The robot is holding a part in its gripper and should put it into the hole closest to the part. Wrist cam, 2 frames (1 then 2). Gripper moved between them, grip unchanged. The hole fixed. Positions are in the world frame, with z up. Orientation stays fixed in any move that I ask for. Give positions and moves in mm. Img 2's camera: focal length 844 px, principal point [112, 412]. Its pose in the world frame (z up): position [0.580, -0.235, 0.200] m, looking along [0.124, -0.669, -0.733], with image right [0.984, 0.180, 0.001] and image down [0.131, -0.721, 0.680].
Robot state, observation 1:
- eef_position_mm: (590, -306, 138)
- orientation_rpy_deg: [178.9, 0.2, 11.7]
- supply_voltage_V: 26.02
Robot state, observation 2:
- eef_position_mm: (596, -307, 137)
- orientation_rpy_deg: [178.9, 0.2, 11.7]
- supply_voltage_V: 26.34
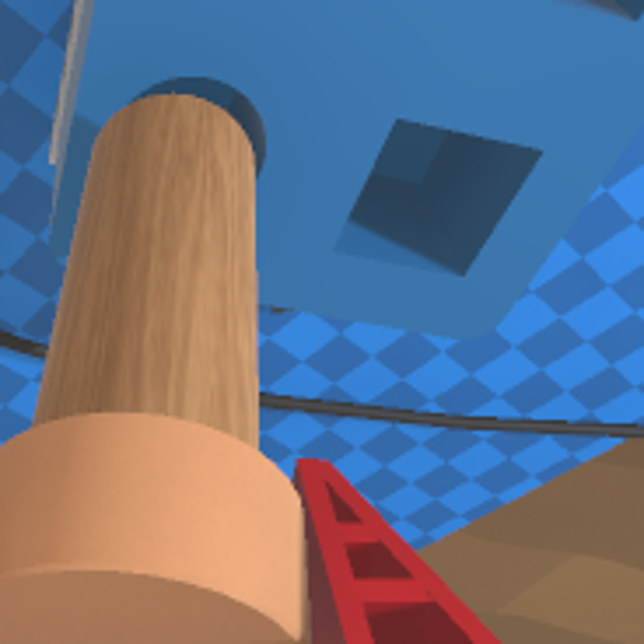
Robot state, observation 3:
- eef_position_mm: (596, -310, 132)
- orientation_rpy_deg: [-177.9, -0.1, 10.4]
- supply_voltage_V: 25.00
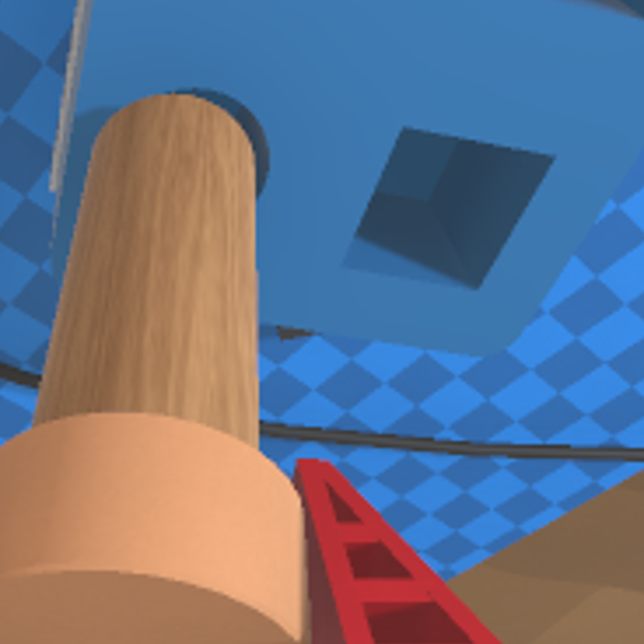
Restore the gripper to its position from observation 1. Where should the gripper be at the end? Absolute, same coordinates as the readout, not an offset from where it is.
(590, -306, 138)

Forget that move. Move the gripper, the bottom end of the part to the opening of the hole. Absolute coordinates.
(599, -311, 129)
